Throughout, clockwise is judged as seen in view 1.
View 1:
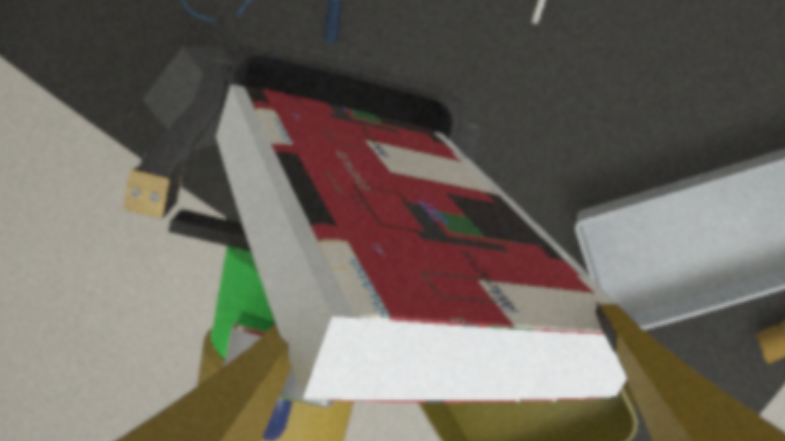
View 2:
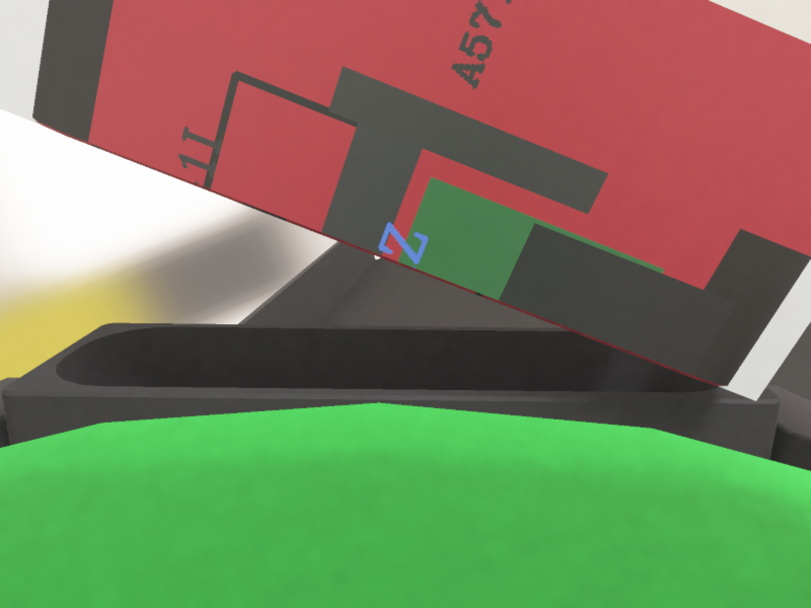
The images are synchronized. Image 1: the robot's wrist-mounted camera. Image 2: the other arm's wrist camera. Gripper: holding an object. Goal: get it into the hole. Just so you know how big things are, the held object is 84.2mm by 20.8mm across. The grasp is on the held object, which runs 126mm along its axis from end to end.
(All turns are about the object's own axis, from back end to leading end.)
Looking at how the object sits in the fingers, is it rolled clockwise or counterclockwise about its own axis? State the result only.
Clockwise
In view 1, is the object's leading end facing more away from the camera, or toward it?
Away
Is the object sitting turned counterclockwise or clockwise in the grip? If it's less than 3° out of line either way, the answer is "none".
Clockwise
